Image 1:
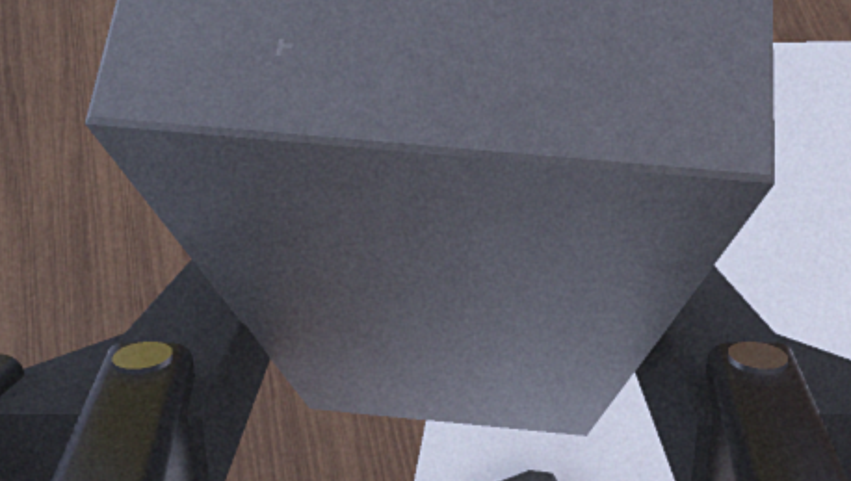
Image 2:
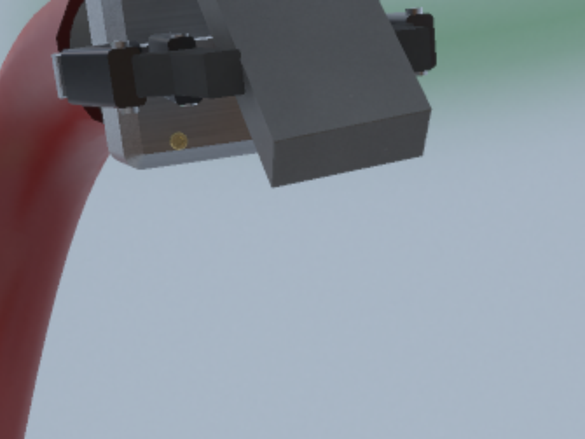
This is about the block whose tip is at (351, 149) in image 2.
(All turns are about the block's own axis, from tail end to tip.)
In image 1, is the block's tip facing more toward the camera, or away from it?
Away
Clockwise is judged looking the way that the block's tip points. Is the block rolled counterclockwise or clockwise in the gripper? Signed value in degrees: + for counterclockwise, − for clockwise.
-6
